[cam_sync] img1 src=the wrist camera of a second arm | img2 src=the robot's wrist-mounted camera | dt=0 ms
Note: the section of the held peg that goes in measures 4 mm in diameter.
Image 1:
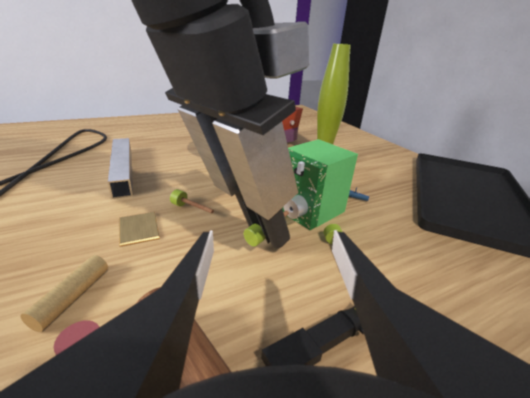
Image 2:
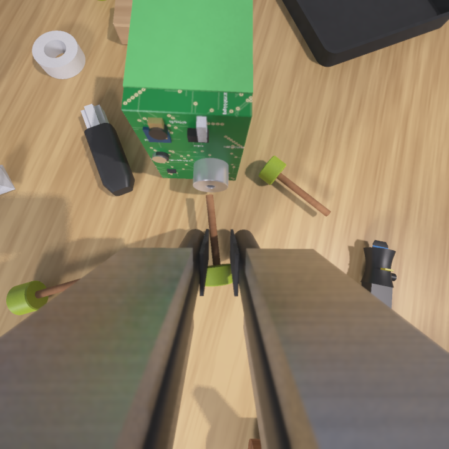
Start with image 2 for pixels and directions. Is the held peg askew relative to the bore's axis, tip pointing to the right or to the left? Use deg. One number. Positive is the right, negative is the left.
-7.7
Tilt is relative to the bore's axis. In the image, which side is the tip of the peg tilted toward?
Left
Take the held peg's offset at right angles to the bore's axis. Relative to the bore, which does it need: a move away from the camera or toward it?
toward
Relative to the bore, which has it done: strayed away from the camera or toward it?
away
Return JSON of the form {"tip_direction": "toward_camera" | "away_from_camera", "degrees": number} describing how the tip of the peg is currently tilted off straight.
{"tip_direction": "toward_camera", "degrees": 2.5}
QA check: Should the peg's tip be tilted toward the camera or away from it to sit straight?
The tip should be tilted 2.5° away from the camera.
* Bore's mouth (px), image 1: (290, 209)
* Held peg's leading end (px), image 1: (287, 212)
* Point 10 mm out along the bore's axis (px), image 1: (282, 212)
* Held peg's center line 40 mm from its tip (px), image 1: (256, 233)
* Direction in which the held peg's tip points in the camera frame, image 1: [0.66, -0.38, 0.65]
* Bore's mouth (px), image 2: (210, 186)
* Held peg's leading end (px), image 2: (209, 195)
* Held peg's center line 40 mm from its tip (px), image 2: (217, 270)
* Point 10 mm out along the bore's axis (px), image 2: (210, 205)
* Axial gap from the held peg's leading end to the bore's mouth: 4.0 mm
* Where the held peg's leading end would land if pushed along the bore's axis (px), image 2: (209, 188)
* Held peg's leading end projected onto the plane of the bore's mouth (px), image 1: (290, 211)
